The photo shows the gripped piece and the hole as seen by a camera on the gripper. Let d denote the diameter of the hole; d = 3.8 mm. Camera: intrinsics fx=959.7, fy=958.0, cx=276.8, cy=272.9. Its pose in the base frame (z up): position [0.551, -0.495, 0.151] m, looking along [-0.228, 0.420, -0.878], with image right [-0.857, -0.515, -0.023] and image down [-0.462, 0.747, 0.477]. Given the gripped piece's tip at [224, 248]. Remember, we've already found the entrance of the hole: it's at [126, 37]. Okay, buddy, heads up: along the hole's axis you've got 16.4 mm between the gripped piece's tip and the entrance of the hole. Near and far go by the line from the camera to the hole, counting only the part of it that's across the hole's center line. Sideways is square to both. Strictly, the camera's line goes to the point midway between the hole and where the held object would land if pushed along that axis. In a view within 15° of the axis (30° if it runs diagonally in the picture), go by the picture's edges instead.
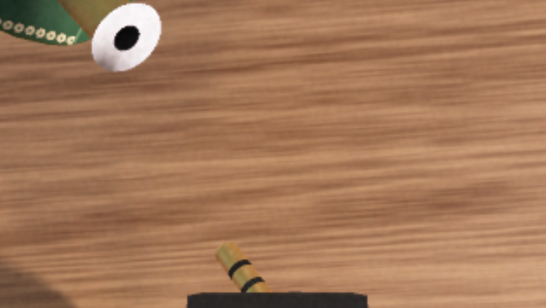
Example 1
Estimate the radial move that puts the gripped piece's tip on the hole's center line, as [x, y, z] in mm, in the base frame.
[13.8, -19.9, 13.2]

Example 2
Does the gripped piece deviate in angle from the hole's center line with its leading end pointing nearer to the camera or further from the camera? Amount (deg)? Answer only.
further, 2°

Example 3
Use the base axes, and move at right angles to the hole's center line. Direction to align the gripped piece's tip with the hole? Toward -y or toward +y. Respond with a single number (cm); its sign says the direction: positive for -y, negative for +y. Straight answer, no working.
+1.99

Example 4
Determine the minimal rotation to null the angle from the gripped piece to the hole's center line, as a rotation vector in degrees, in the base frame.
[1, -3, 1]

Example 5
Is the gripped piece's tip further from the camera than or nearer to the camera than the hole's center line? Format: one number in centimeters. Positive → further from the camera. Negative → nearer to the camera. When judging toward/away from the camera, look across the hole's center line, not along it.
+2.62

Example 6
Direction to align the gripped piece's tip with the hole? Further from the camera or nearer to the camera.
nearer
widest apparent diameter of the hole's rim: 30 px
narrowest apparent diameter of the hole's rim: 22 px
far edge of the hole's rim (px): [133, 46]
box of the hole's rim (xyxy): [113, 24, 139, 50]
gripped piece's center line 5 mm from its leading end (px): [242, 272]
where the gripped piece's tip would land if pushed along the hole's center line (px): [163, 176]
